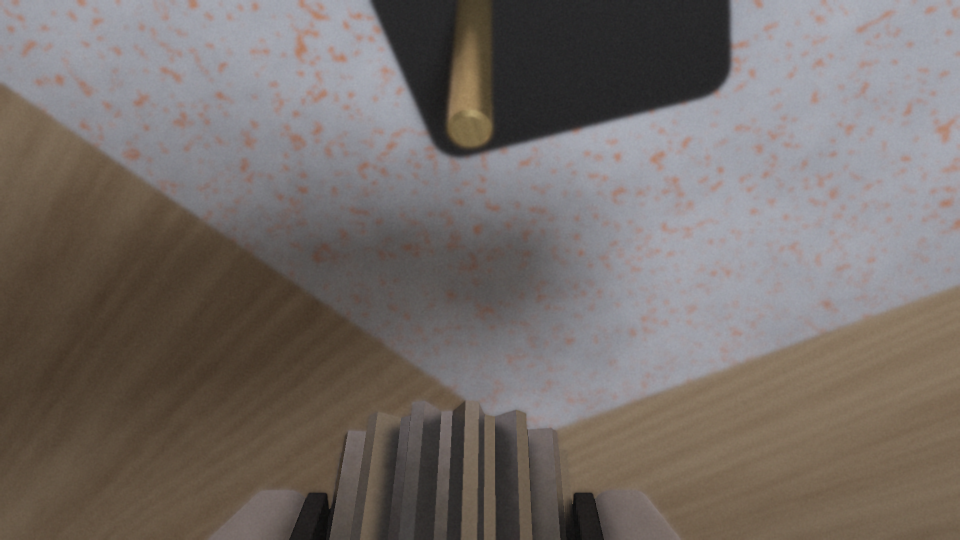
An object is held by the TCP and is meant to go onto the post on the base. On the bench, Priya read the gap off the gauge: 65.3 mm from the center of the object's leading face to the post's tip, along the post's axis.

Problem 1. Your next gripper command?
Shift the object 3.3 mm towards the camera. Then guide it straight on.
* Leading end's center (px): (454, 459)
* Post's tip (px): (469, 131)
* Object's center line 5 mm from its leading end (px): (452, 499)
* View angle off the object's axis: 64°
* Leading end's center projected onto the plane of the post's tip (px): (467, 146)
